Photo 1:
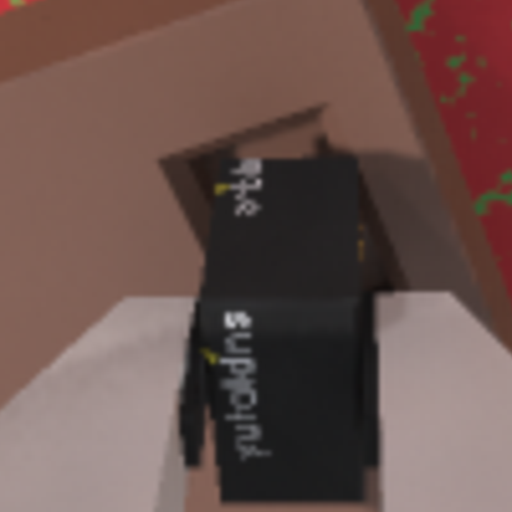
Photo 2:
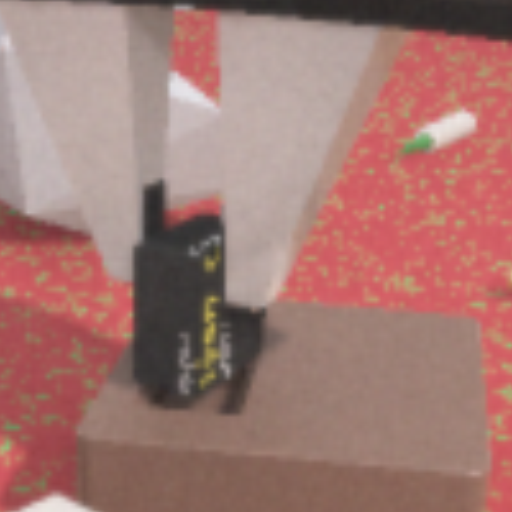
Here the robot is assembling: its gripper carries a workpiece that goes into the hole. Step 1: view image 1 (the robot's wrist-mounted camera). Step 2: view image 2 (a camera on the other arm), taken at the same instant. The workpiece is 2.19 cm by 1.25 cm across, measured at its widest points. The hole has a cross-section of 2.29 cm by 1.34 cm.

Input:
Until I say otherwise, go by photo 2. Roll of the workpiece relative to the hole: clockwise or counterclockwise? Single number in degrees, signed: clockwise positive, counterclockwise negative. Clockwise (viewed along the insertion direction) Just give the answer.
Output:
19
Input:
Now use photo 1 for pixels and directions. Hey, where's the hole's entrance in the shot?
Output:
(295, 245)
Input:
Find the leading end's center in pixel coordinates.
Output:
(294, 254)
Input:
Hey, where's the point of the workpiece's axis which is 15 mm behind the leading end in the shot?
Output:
(289, 351)
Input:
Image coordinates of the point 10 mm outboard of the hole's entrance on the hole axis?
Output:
(292, 306)
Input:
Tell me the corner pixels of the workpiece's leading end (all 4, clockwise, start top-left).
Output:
(227, 161), (352, 158), (357, 340), (242, 342)
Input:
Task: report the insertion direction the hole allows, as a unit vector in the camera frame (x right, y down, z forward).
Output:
[-0.02, -0.43, 0.90]
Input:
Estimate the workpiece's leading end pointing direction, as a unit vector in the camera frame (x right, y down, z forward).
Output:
[-0.02, -0.43, 0.90]
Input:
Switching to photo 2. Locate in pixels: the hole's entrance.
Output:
(199, 376)
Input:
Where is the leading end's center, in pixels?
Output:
(200, 368)
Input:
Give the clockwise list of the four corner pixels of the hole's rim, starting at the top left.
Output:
(172, 348), (249, 354), (229, 408), (145, 401)
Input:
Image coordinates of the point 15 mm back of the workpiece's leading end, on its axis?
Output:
(201, 281)
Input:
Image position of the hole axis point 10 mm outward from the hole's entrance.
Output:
(200, 320)
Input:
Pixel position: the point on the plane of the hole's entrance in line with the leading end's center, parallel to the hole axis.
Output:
(199, 376)
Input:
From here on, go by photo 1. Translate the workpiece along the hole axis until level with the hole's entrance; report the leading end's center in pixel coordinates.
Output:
(295, 245)
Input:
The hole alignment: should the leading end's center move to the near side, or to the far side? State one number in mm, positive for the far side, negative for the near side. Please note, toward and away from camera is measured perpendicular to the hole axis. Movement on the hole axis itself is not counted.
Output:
0.0
